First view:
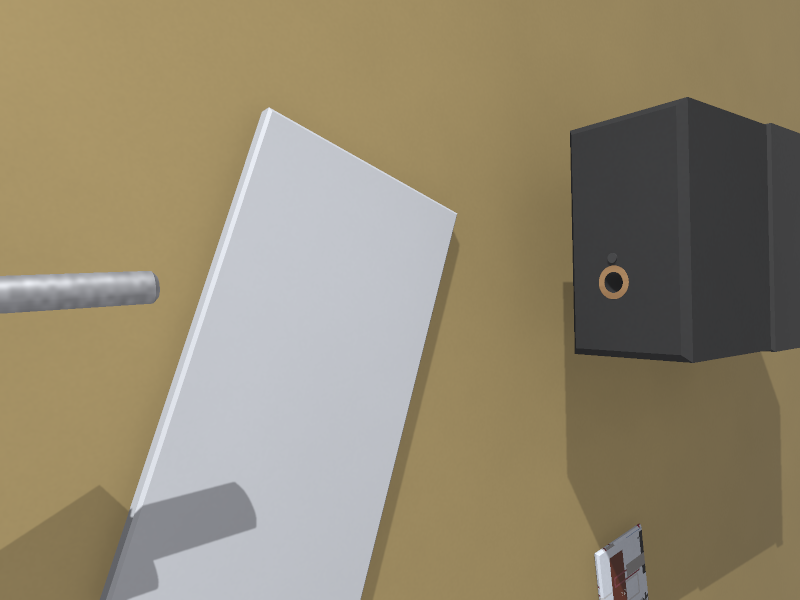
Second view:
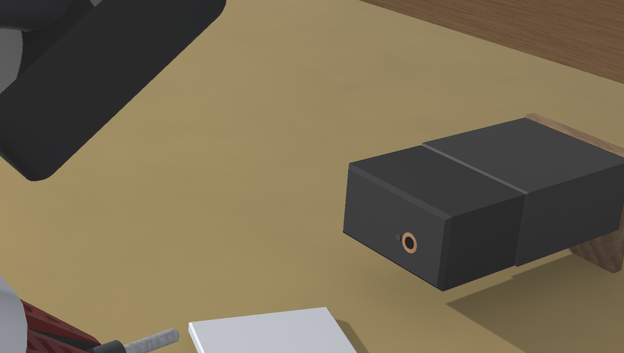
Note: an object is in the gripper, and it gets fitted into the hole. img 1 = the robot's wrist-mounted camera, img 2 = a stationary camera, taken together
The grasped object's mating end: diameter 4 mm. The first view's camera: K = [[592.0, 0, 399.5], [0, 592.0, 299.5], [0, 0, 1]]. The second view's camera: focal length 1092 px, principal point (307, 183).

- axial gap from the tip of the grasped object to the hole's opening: 86.9 mm
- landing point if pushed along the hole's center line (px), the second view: (407, 258)

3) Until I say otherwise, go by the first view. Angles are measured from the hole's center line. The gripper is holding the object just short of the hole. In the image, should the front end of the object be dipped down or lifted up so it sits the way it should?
down

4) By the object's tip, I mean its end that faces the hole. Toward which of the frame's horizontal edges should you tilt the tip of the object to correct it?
Toward the bottom edge
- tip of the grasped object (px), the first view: (156, 286)
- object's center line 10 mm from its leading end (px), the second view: (145, 345)
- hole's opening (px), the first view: (613, 282)
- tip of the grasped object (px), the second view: (176, 334)
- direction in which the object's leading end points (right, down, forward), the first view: [0.80, -0.07, 0.60]
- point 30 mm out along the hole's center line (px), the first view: (511, 283)
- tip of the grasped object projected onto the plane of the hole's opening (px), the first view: (590, 283)

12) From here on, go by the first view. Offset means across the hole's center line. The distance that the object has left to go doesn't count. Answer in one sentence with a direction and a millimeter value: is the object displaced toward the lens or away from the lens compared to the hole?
It is displaced 5.4 mm away from the lens.

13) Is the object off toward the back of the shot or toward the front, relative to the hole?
Toward the back
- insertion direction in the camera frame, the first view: [0.80, -0.02, 0.60]
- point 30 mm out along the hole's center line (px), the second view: (337, 265)
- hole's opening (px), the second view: (409, 242)
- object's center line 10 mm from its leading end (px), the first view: (63, 291)

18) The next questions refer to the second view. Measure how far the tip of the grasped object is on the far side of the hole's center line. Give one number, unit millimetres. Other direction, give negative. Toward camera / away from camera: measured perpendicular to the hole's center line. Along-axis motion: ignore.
3.2

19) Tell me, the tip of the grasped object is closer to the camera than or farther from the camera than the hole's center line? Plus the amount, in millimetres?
3.2 mm farther
